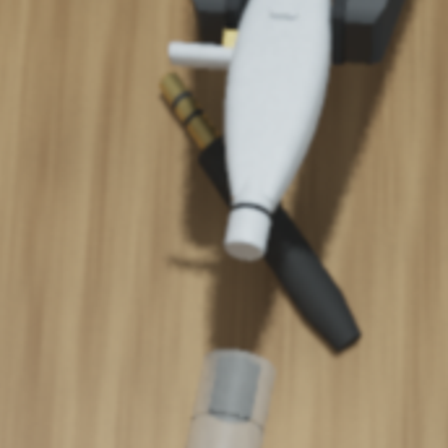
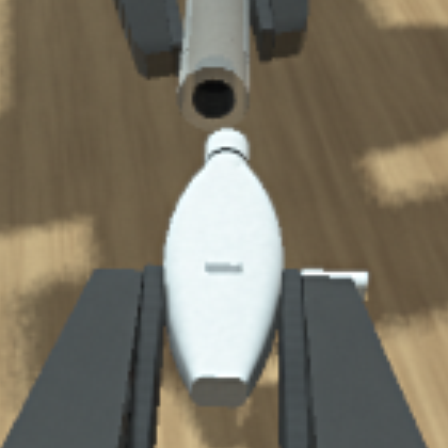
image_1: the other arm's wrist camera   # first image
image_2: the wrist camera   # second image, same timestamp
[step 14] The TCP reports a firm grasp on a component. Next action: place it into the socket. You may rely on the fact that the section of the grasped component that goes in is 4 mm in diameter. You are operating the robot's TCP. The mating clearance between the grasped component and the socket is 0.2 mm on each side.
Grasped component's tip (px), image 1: (243, 250)
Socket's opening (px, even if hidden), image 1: (239, 365)
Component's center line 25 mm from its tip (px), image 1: (286, 33)
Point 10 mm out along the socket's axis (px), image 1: (257, 273)
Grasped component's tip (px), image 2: (227, 147)
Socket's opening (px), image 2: (213, 99)
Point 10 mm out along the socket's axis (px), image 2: (211, 150)
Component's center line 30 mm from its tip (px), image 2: (220, 347)
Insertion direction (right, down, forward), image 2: [0.02, -0.64, 0.76]
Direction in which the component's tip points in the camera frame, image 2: [0.02, -0.64, 0.76]
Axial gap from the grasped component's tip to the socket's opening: 11.6 mm
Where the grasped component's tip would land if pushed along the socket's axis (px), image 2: (229, 87)
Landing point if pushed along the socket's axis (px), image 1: (222, 357)
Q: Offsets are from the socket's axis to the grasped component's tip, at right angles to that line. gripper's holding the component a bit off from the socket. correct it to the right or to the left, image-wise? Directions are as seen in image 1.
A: to the right
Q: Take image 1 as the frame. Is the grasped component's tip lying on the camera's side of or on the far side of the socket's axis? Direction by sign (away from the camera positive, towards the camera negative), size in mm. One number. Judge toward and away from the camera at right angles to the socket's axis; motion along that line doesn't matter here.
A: -1.1
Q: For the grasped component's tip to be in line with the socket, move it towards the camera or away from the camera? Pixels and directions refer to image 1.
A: Away
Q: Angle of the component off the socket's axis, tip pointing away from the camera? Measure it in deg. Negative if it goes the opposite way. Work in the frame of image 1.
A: 0
